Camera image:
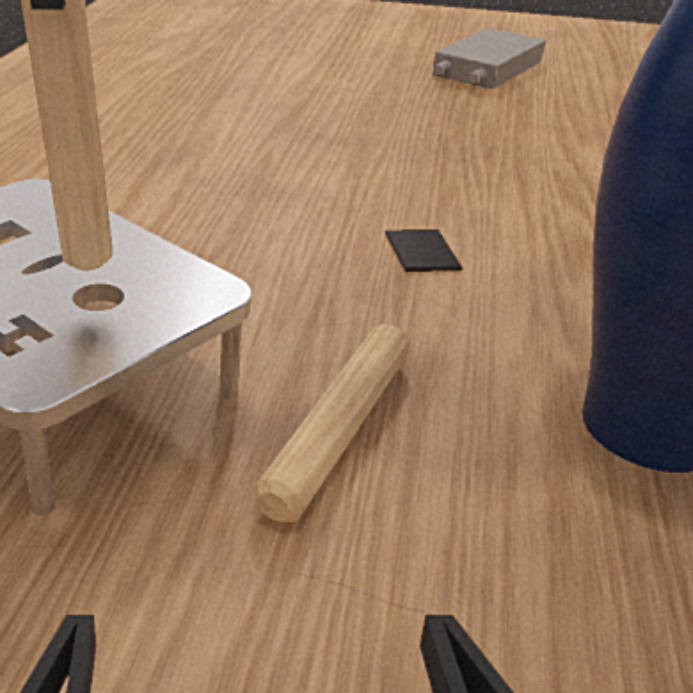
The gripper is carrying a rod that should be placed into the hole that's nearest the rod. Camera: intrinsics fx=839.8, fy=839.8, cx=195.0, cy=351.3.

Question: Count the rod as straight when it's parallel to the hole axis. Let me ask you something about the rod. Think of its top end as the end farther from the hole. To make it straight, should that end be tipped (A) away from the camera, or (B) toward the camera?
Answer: A
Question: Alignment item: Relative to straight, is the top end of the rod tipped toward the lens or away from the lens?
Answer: The top end is tipped 3° toward the lens.
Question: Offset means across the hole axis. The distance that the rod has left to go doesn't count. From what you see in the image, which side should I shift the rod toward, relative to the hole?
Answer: The right
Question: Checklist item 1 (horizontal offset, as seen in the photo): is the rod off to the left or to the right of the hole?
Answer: Left
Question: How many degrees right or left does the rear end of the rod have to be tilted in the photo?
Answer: 3° right.
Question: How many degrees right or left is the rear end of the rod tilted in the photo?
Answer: 3° left.
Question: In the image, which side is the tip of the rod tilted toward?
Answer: Right
